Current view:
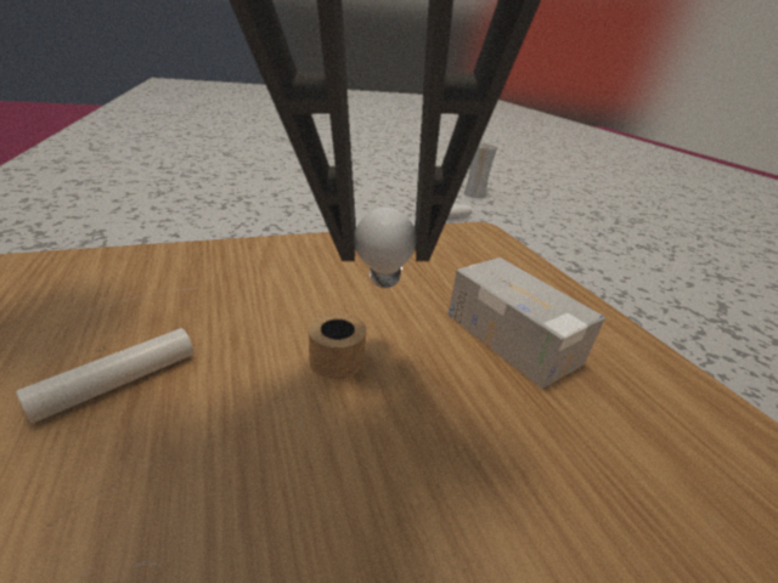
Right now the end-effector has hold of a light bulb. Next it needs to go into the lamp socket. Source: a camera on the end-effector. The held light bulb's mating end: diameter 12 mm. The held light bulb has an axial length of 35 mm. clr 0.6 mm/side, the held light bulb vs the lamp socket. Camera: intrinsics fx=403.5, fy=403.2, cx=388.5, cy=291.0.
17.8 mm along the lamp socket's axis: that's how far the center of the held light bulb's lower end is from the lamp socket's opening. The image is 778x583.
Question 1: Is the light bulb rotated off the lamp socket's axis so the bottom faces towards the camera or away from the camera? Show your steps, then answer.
If it were straight, the light bulb would be seen about 60° from end-on
It's seen about 28° from end-on
Its upper end leans 60 - 28 = 32° towards the camera, so its bottom points away from the camera
Answer: Away
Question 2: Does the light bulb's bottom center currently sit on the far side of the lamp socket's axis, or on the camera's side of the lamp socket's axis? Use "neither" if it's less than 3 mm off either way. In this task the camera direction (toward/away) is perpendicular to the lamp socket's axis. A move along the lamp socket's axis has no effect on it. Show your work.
Bottom at (385, 275), lamp socket at (337, 328)
Gap along the axis ≈ 17.8 mm
Pushed straight in, it lands at (381, 313)
Its miss has a component of 17.7 px away from the camera
Scale that way ≈ 1.52 px/mm
Offset = 17.7 / 1.52 = 11.6 mm
Answer: Far side
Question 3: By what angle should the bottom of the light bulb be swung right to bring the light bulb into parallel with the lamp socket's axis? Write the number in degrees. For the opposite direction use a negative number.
-4
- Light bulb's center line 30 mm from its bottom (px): (385, 230)
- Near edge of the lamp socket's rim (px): (336, 339)
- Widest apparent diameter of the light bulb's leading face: 30 px
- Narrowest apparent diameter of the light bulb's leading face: 27 px
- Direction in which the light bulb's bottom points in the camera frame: [-0.01, 0.43, 0.90]
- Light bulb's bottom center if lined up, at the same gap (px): (338, 288)
